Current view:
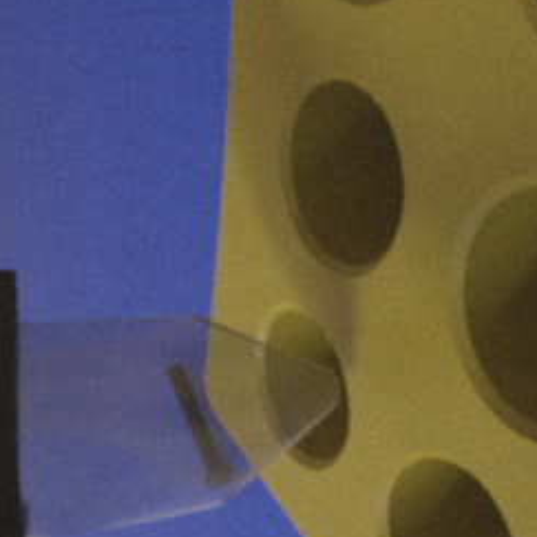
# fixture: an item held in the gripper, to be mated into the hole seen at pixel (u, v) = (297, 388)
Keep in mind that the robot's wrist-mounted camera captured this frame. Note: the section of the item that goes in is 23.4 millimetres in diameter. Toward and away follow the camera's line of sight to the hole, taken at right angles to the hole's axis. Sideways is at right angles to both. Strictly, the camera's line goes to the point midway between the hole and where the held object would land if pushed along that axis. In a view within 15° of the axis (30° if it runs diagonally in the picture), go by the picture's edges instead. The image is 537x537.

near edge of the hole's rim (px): (338, 373)

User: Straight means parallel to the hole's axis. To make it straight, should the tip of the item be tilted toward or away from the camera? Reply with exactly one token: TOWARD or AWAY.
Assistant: TOWARD

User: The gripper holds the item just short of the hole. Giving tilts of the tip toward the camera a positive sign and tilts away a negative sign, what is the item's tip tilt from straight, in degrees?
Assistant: -10.2°

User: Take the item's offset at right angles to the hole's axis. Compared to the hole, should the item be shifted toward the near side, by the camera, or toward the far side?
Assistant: Toward the far side, 15 mm.

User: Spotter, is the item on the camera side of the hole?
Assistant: Yes
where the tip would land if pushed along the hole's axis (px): (350, 380)
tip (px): (325, 388)

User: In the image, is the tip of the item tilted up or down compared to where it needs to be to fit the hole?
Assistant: down

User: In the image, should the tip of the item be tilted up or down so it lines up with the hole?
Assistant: up
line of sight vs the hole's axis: 60.3°
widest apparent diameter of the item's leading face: 43 px
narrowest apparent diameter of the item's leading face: 29 px
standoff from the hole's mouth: 4 mm
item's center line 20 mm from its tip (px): (200, 410)
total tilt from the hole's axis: 11.7°
